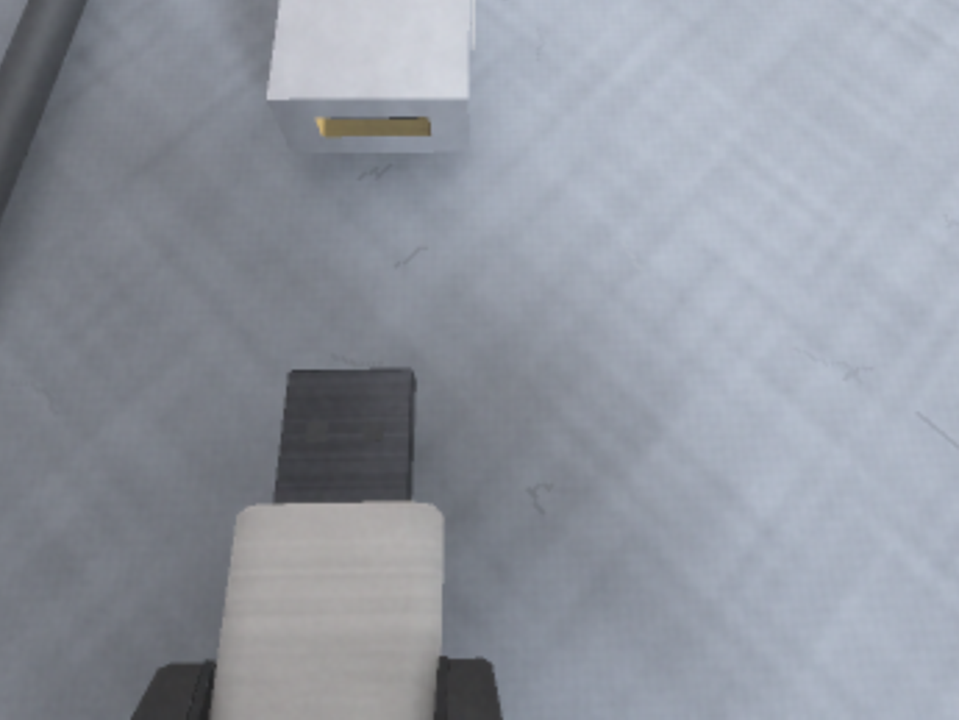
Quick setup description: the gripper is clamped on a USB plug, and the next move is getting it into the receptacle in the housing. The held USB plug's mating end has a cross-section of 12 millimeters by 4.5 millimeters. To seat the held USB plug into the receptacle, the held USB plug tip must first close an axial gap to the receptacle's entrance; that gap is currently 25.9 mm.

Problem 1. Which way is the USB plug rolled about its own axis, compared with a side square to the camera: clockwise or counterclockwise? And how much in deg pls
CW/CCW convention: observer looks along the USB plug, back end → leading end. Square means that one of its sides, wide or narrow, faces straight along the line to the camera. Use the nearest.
10 deg counterclockwise

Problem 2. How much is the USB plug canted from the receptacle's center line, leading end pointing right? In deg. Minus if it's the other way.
0

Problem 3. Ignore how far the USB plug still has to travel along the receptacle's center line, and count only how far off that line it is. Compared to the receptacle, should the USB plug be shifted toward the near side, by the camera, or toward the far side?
Toward the near side, 2.3 mm.

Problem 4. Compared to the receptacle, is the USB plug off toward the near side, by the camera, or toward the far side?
Toward the far side, 2.3 mm.

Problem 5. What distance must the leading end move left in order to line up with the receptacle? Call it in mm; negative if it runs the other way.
-0.4

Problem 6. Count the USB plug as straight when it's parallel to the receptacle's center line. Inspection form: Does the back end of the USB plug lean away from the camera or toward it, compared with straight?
The back end leans 3° toward the camera.

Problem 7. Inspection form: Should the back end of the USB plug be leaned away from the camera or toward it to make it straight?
The back end should be leaned 3° away from the camera.

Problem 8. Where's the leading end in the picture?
(353, 374)

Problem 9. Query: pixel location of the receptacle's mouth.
(374, 127)

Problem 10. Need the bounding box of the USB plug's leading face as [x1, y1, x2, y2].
[288, 367, 417, 381]

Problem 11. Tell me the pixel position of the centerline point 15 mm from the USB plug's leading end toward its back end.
(340, 547)

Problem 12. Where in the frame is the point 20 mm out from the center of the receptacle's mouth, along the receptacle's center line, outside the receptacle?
(362, 308)

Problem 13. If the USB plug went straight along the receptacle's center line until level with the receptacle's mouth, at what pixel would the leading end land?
(370, 135)

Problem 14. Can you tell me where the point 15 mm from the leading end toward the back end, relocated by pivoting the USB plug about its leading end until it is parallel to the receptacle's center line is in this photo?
(341, 548)

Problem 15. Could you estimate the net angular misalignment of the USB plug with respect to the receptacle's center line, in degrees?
3
